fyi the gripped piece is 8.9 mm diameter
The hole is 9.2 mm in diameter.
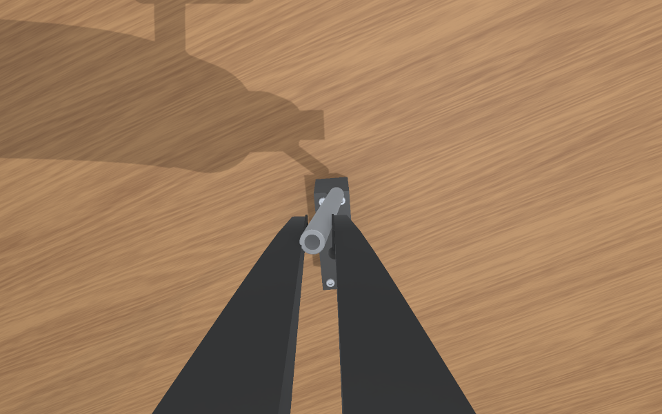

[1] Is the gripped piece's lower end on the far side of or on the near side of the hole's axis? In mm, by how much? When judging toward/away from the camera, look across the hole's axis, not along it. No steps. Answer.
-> near side, 41 mm
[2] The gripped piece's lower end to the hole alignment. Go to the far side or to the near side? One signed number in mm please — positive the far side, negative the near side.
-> 41
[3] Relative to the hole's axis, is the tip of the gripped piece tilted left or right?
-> right
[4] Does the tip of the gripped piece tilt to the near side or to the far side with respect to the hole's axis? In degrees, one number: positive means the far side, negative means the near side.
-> 9
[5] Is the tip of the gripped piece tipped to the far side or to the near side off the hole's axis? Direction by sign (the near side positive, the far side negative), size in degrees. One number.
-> -9
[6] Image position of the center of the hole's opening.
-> (335, 252)
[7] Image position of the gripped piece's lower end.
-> (336, 194)
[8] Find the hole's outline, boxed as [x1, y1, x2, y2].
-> [328, 246, 342, 259]
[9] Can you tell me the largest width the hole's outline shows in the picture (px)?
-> 14 px
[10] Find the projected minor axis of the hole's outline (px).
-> 13 px
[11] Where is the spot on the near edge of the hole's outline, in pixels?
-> (335, 246)
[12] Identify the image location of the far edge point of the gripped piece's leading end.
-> (336, 202)
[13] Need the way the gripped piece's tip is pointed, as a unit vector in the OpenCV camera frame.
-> [0.09, -0.18, 0.98]
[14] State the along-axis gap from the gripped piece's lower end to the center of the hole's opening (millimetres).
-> 7 mm
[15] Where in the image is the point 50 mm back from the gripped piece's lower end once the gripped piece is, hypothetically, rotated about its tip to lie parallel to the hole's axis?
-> (337, 226)
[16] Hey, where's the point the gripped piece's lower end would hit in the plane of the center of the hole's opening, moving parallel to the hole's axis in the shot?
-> (336, 190)
